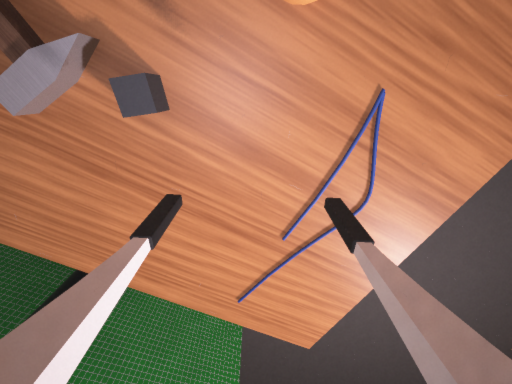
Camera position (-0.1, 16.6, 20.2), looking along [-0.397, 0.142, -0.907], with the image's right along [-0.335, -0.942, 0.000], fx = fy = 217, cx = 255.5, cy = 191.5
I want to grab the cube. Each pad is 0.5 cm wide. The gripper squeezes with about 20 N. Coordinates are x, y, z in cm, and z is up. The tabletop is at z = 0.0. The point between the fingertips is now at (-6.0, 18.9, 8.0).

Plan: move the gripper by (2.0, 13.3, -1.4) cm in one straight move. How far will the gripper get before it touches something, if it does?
All the way

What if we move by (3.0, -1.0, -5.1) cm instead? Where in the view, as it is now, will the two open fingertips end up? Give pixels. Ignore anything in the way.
(195, 133) and (310, 136)

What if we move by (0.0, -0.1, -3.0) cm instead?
(195, 181) and (313, 184)
